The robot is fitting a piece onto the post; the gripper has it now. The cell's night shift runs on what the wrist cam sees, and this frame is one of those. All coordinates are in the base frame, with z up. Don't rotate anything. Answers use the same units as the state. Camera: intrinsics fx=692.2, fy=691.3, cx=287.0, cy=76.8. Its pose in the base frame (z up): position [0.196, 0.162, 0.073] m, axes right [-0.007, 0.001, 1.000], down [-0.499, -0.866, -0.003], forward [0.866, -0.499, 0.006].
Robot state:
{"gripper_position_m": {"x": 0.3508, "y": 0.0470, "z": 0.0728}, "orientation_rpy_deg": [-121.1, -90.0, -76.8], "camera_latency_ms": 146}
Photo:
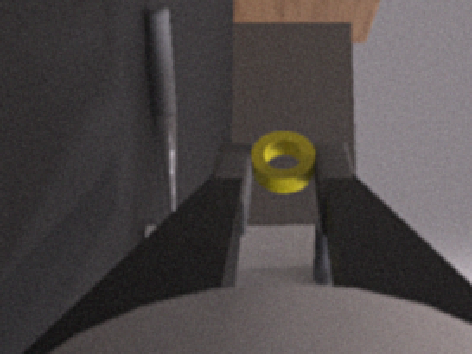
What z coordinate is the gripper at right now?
0.0728 m
